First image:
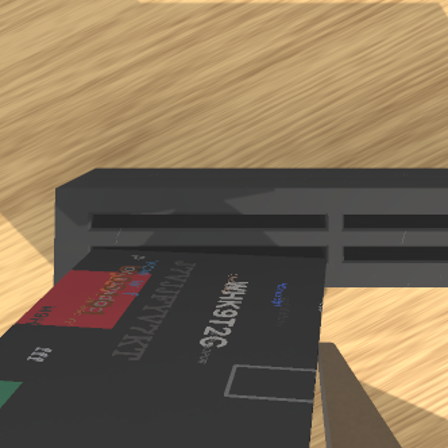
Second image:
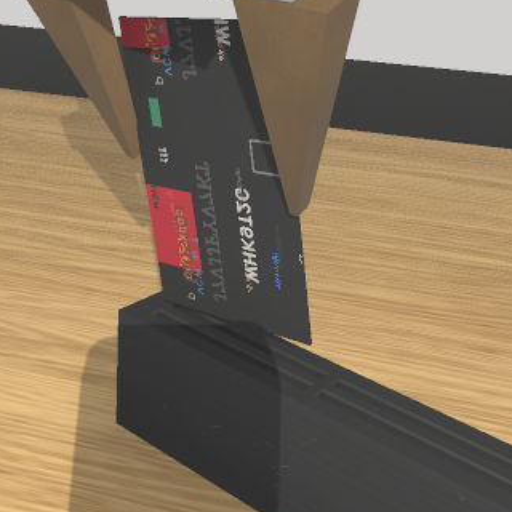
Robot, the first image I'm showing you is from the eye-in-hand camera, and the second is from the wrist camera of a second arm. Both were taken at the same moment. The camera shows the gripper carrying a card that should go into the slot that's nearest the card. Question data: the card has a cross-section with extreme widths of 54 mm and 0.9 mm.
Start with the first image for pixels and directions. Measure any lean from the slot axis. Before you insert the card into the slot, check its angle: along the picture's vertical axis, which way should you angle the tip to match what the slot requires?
Down

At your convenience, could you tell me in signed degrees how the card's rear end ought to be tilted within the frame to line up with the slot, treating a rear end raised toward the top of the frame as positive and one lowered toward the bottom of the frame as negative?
+6.9°

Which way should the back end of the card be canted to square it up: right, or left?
It should be canted right.

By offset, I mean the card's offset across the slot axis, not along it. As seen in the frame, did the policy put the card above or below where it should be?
Above

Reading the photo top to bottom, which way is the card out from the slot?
Toward the top

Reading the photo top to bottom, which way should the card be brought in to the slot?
Toward the bottom
